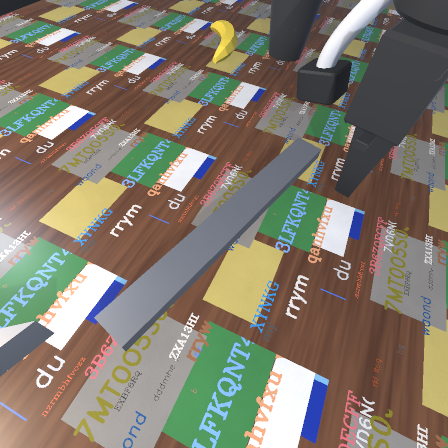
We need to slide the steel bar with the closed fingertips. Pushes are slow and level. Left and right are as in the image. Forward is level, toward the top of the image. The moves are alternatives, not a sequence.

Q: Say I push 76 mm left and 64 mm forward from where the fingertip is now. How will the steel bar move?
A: It slides, and turns counterclockwise by about 20° (seen from above).

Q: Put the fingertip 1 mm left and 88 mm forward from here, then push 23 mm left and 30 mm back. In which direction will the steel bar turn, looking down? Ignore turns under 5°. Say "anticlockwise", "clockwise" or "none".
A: none

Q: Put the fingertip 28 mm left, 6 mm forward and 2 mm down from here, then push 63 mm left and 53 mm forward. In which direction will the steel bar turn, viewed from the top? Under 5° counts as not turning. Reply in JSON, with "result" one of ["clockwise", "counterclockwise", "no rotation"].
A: {"result": "counterclockwise"}

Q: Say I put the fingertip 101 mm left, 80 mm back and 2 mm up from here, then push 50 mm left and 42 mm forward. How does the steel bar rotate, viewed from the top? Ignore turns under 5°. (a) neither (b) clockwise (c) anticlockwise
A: b

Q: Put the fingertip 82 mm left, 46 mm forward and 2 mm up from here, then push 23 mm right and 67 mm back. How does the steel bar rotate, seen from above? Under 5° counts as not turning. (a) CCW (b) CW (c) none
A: b

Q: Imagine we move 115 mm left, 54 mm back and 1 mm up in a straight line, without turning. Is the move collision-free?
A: No.
